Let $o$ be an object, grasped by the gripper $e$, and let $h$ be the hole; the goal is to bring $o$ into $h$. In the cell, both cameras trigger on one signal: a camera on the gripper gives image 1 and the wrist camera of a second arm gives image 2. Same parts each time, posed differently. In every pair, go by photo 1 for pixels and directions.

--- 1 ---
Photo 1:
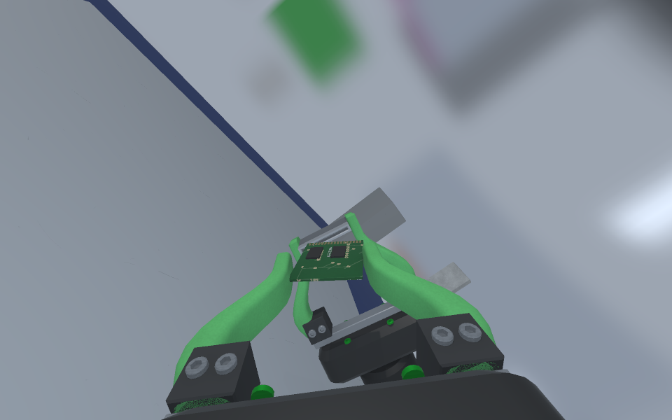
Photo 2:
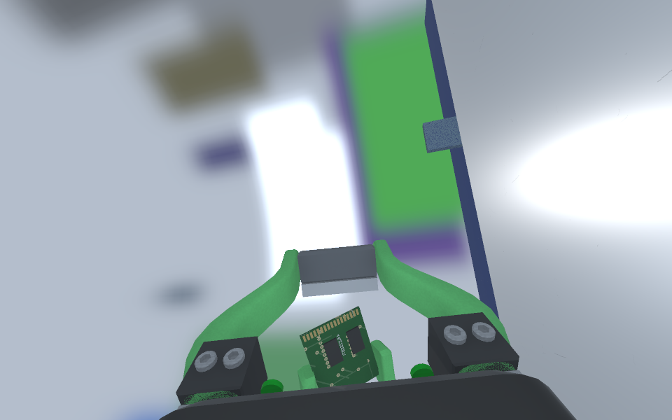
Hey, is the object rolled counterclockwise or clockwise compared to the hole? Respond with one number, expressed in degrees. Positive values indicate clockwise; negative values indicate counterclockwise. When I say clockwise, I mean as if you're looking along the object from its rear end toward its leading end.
21
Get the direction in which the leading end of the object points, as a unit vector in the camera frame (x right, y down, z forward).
[0.12, -0.25, 0.96]

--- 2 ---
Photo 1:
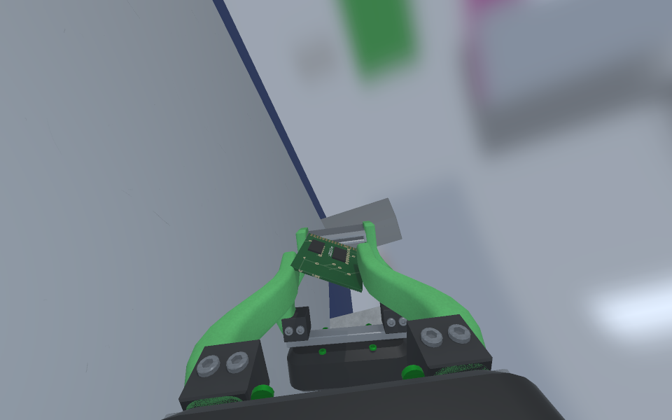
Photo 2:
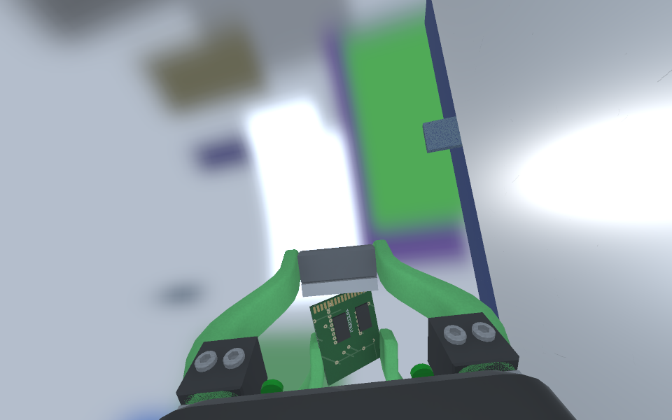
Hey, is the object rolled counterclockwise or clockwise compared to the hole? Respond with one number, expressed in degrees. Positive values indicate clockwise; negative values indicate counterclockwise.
25
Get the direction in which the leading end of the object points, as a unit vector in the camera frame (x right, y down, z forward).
[0.11, -0.25, 0.96]

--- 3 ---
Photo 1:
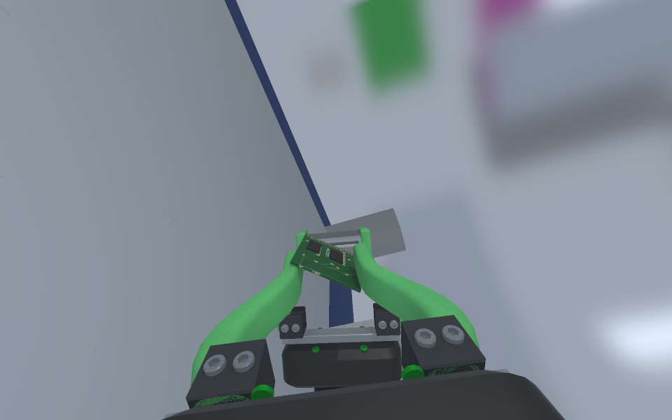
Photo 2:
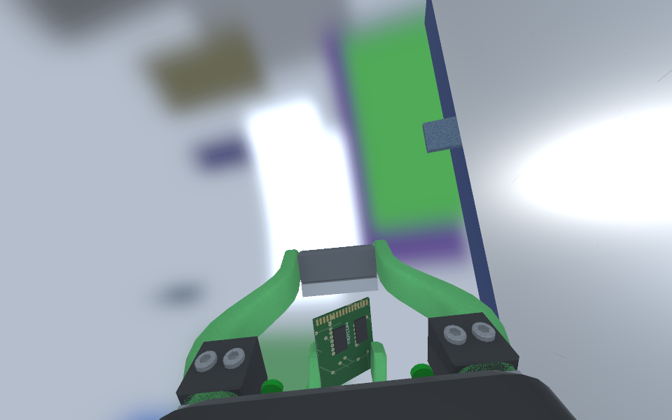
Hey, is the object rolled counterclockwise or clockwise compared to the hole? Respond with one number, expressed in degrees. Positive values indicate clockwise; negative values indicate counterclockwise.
29
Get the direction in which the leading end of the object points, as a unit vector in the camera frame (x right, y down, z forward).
[0.05, -0.18, 0.98]
